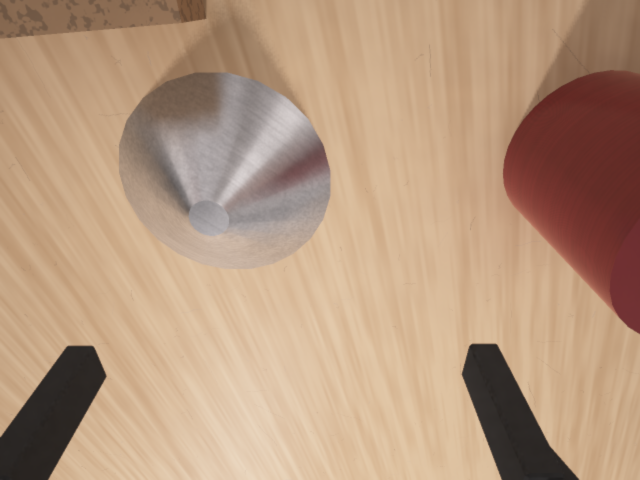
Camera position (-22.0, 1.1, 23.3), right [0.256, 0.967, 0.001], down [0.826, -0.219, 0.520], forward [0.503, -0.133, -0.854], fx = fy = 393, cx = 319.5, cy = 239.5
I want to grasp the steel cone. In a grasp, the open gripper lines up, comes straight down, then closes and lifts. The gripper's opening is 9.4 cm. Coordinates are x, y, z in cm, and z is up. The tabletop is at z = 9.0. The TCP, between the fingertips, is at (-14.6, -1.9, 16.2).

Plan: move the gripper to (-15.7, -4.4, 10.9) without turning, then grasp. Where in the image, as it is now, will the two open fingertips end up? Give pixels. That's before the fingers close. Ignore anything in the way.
(93, 239) and (348, 237)

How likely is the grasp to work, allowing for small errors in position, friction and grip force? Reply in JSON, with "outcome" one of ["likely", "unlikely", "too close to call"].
{"outcome": "unlikely"}
